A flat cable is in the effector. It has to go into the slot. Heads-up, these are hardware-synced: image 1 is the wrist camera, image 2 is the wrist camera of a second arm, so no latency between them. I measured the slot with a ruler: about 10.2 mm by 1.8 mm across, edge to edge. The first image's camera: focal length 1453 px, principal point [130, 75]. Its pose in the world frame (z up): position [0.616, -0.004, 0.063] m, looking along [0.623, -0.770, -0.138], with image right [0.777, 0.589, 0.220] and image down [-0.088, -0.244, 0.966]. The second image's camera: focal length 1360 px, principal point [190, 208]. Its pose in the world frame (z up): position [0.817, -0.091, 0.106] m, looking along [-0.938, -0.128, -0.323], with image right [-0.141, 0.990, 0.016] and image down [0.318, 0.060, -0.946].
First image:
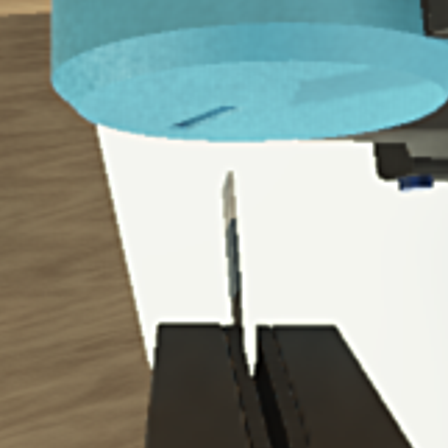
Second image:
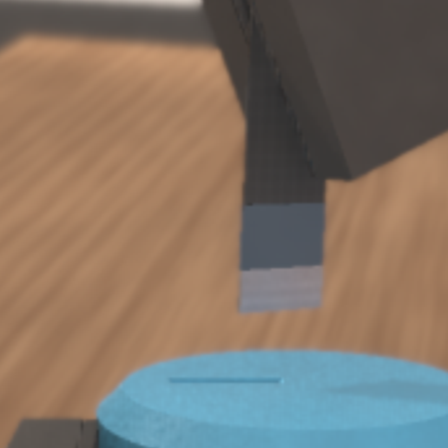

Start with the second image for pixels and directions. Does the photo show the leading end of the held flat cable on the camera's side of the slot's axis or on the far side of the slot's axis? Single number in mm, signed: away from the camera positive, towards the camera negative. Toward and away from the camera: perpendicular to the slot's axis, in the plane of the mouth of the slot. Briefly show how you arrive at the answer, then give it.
The second image: tip at [279, 310], slot at [225, 380]
The first image: tip at [227, 180], slot at [203, 118]
Let g be the gap along the axis, d the offset away from the second image's camera, and s the offset to the right in the second image
s ≈ 5.0 mm
In the second image it looks 6.5 mm out along the axis: 0.98 g + 0.22 d = 6.5
In the first image it looks 1.9 mm across the axis (right is positive): -0.83 d + 0.56 s = 1.9
Solving: g = 6.4 mm, d = 1.1 mm
So: +1.1
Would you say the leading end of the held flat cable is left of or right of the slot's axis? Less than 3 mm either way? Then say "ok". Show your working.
Tip at [279, 310], slot at [225, 380]
Gap along the axis ≈ 6.5 mm
Pushed straight in, it lands at [279, 378]
Its miss has a component of 53.3 px right
Scale that way ≈ 10.73 px/mm
Offset = 53.3 / 10.73 = 5.0 mm
So: Right
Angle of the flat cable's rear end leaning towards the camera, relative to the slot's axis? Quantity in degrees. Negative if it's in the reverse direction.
+2
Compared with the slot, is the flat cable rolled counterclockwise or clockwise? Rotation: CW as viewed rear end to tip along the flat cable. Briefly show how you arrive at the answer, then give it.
Across its tip, its midline runs from [238, 313] to [319, 306]
Matched to the slot, that would run from [231, 308] to [327, 311]
So it's rolled about 28° counterclockwise
So: Counterclockwise
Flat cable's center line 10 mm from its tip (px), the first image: [235, 296]
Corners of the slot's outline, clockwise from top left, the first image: [167, 128], [224, 106], [242, 108], [184, 130]
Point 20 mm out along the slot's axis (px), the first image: [209, 343]
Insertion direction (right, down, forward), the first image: [-0.01, -0.97, 0.24]
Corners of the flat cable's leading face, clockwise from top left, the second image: [237, 312], [318, 306], [321, 307], [239, 313]
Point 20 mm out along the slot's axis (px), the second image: [227, 165]
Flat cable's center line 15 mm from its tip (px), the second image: [286, 149]
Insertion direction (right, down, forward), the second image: [0.00, 1.00, 0.10]
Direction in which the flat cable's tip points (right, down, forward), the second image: [-0.04, 0.99, 0.13]
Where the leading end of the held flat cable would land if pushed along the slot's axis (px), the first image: [225, 106]
